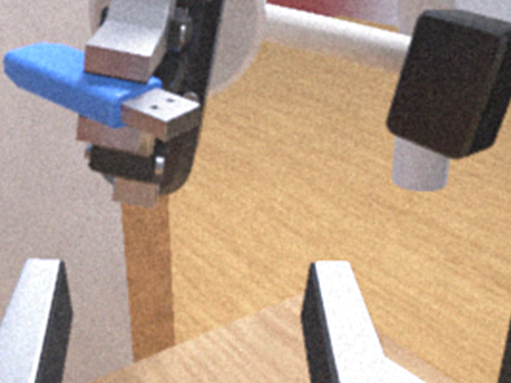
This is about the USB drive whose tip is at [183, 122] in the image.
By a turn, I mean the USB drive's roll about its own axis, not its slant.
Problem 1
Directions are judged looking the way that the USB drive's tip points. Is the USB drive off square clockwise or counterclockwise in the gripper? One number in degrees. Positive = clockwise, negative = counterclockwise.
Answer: +7
